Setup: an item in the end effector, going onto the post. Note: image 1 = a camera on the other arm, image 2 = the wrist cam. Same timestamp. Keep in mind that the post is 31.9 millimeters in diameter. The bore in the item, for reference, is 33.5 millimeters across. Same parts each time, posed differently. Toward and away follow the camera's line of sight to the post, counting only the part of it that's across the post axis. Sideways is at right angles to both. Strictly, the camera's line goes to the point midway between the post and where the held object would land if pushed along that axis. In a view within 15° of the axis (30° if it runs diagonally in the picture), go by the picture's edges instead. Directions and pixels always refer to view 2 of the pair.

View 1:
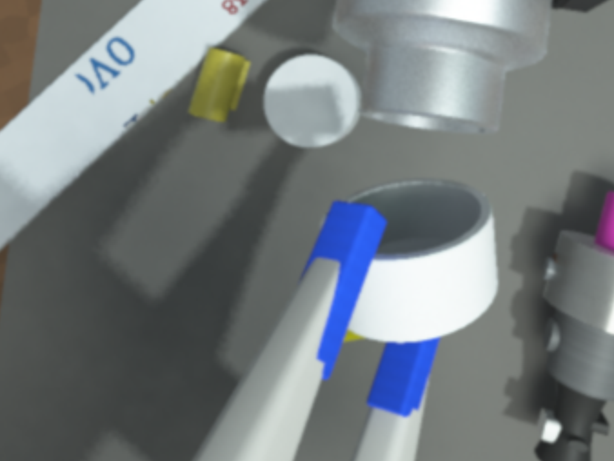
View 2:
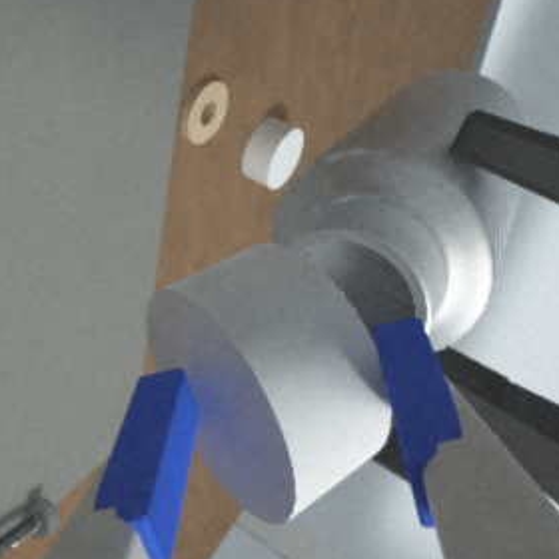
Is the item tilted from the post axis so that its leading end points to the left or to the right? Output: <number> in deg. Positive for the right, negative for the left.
21

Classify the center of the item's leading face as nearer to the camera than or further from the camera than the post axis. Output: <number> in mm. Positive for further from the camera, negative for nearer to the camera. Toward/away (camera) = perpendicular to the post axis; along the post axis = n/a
-1.9
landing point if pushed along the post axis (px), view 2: [345, 292]
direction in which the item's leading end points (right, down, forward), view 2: [0.77, -0.36, 0.53]

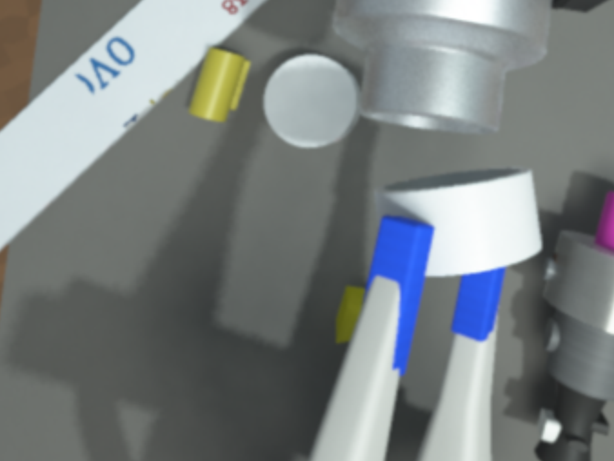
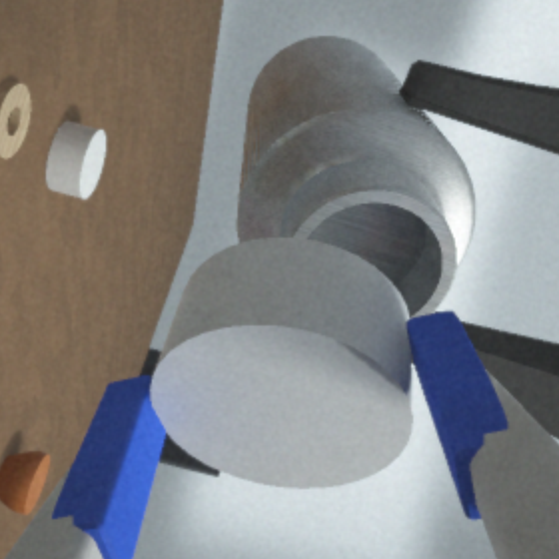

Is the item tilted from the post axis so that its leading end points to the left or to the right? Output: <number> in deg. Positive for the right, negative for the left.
11

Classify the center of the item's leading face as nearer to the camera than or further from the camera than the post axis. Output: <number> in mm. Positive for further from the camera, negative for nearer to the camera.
1.5
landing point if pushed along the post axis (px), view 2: [291, 290]
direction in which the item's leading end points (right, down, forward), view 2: [0.13, -0.62, 0.77]
